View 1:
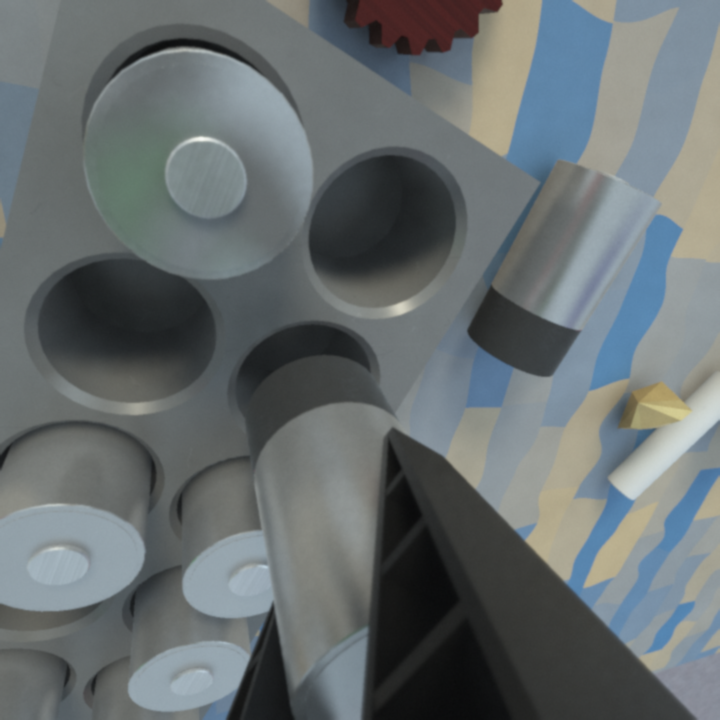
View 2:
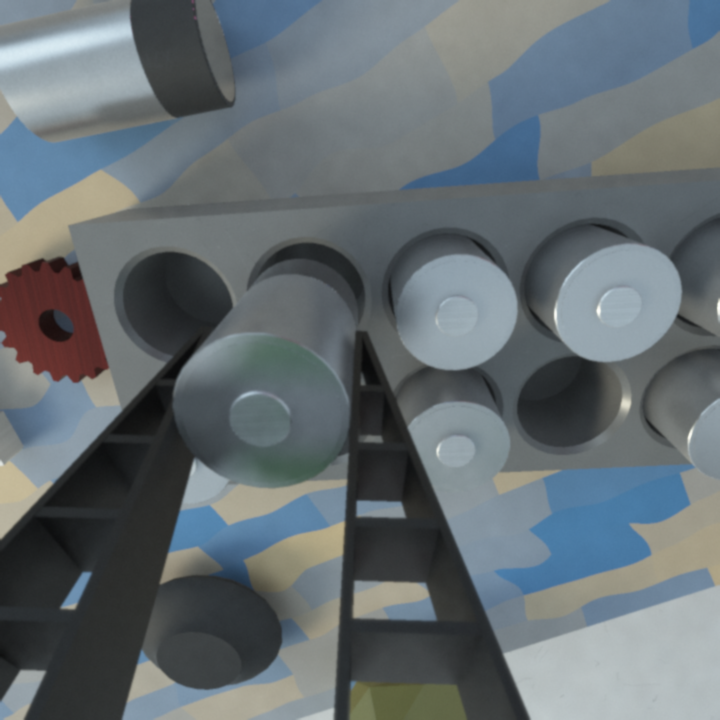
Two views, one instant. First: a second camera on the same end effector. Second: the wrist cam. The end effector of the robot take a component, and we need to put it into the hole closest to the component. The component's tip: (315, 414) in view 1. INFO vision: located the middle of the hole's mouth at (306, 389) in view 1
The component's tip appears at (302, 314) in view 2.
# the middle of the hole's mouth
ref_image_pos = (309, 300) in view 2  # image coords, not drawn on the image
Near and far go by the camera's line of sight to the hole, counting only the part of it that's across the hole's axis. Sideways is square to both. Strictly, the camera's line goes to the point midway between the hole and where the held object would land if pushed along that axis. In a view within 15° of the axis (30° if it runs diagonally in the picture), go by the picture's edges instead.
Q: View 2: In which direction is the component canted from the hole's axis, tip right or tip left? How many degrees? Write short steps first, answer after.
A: Tip at (302, 314)
50 mm back along its center line: (272, 390)
If it were straight, that would be at (272, 390)
The difference has a component of 0.0 px right
At about 4.92 px/mm, that's 0.0 / 4.92 = 0.0 mm
Its back end leans asin(0.0 / 50) = 0° that way
Answer: 0°
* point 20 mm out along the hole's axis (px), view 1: (324, 439)
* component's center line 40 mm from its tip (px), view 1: (365, 552)
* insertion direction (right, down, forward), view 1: [-0.29, -0.51, 0.81]
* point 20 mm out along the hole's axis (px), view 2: (300, 321)
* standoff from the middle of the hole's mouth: 11.5 mm
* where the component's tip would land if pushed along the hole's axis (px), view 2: (307, 302)
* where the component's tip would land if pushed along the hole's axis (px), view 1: (305, 387)
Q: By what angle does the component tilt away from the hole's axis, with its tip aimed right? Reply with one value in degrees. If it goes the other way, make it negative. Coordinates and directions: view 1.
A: 0
